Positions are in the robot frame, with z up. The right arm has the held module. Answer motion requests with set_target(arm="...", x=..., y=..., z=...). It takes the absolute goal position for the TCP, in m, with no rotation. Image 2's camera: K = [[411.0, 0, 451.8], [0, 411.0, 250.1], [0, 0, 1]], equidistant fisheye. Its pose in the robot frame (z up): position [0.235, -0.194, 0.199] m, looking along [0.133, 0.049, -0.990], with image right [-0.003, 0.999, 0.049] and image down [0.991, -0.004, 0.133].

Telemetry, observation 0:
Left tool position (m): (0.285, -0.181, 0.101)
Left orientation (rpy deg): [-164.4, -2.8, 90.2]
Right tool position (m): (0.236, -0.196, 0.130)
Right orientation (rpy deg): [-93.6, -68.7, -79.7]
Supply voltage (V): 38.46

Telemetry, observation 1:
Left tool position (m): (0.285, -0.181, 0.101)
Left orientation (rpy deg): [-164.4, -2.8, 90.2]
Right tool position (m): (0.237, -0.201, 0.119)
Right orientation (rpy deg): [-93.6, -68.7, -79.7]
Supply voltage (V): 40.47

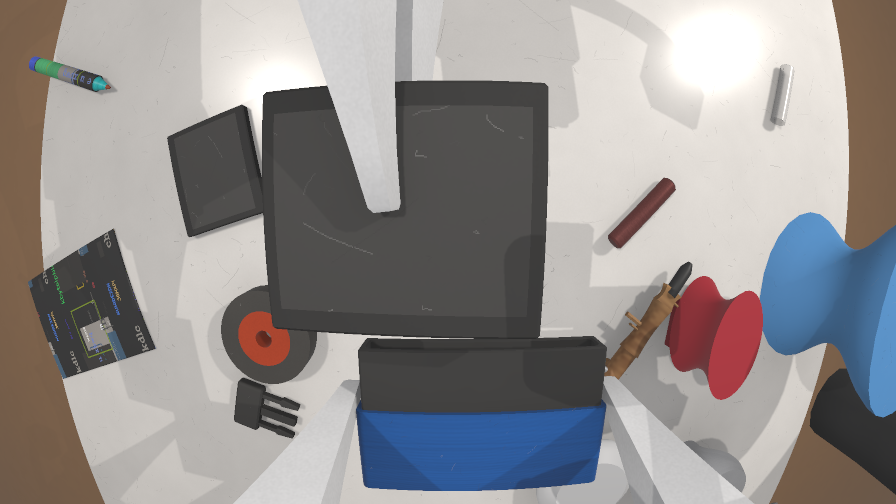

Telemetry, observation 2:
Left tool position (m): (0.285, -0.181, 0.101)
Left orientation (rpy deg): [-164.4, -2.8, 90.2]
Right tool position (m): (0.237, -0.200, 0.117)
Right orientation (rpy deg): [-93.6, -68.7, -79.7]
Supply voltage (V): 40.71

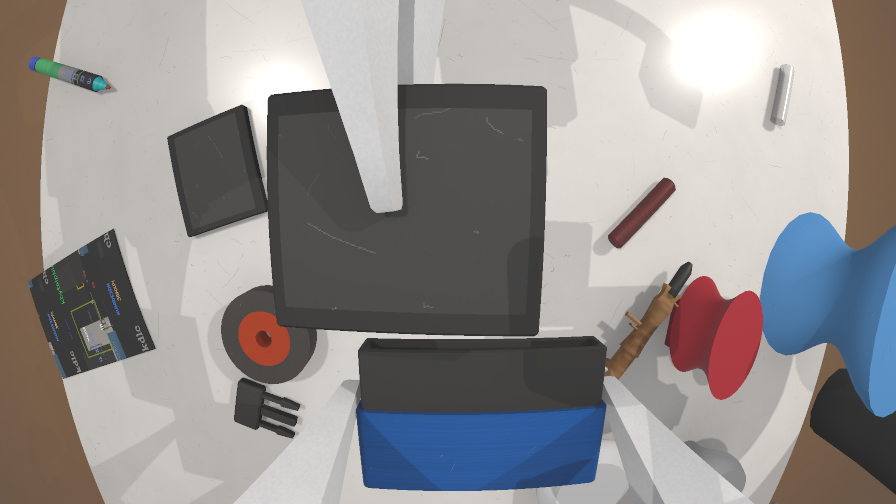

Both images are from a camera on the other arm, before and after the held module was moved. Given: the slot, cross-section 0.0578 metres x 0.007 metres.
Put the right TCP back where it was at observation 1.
set_target(arm="right", x=0.237, y=-0.201, z=0.119)

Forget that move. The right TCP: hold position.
set_target(arm="right", x=0.237, y=-0.200, z=0.117)
